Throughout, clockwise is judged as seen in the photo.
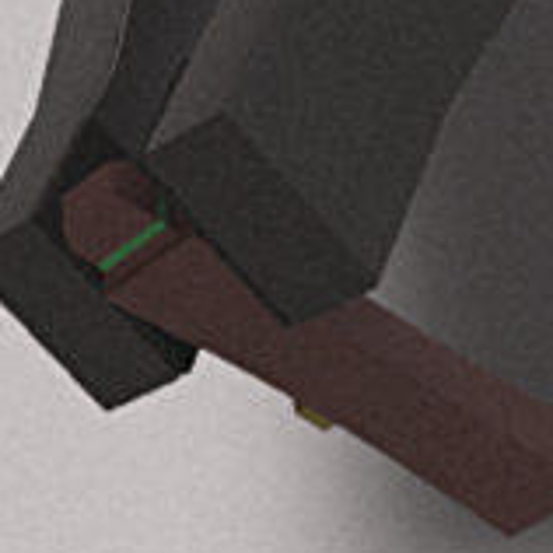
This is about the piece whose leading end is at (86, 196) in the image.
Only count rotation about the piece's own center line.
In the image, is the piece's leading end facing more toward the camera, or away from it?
Toward
